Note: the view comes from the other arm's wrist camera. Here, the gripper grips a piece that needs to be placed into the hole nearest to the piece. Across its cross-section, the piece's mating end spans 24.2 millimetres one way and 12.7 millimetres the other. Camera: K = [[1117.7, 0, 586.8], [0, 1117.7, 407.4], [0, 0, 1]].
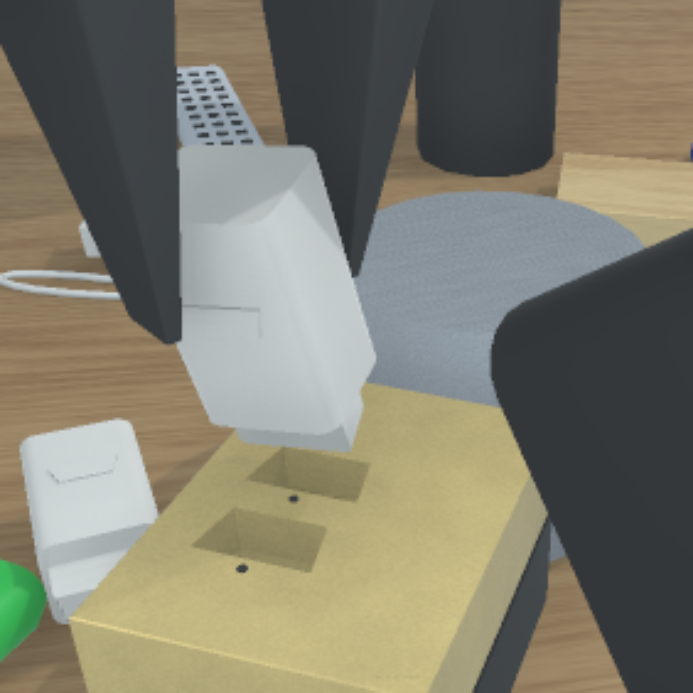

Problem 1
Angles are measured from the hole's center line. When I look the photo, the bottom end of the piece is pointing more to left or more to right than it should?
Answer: right
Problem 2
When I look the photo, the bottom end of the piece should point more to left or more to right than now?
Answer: left
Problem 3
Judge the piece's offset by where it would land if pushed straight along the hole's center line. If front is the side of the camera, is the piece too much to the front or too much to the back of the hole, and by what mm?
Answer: Too much to the back, 1.9 mm.
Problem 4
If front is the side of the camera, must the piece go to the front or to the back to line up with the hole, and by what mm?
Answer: To the front, 1.9 mm.
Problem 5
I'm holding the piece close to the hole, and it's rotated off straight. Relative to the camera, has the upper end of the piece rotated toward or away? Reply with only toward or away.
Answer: toward
